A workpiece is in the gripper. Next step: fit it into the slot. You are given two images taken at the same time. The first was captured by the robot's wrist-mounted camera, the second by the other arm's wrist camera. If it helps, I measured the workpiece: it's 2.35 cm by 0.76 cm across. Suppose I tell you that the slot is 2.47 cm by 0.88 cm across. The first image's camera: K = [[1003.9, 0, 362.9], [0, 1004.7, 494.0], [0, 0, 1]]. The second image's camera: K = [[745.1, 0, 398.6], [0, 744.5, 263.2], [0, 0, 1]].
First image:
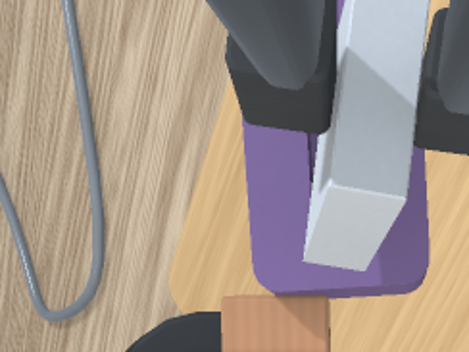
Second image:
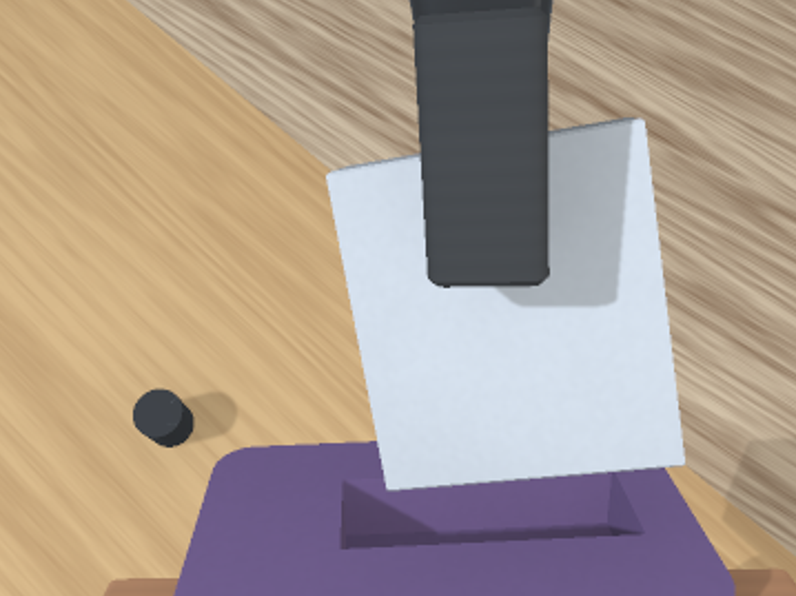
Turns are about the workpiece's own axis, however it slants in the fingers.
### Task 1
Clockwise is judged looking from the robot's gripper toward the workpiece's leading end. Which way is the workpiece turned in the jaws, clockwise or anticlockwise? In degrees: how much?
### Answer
anticlockwise, 0.4 degrees
